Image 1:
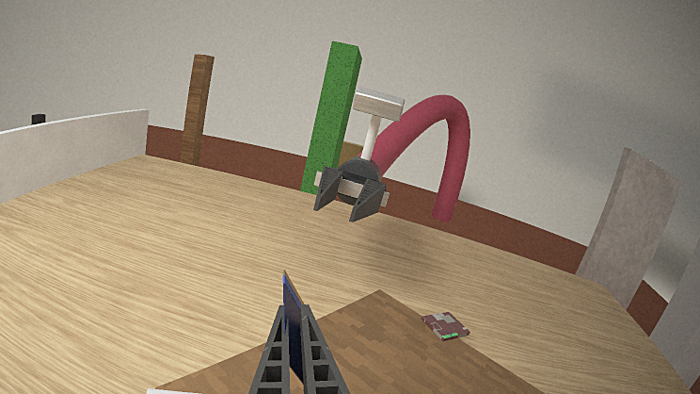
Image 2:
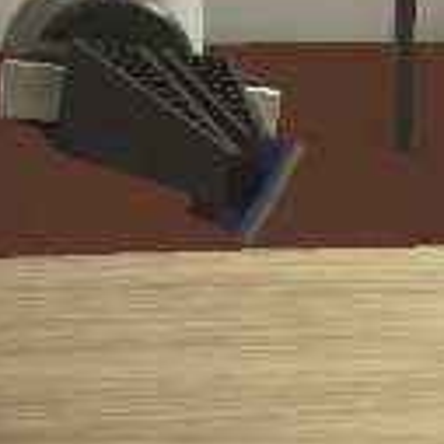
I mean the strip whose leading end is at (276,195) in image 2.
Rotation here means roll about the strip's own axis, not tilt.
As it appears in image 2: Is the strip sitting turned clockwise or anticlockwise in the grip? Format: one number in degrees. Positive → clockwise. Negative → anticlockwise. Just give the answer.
24

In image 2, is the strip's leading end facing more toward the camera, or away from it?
toward

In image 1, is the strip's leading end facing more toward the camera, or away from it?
away

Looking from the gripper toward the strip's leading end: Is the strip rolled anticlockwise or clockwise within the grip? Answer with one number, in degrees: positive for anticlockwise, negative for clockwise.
24

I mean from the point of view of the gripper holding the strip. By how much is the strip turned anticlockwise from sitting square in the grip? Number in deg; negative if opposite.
24

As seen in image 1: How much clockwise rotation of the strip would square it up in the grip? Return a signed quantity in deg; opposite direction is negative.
24
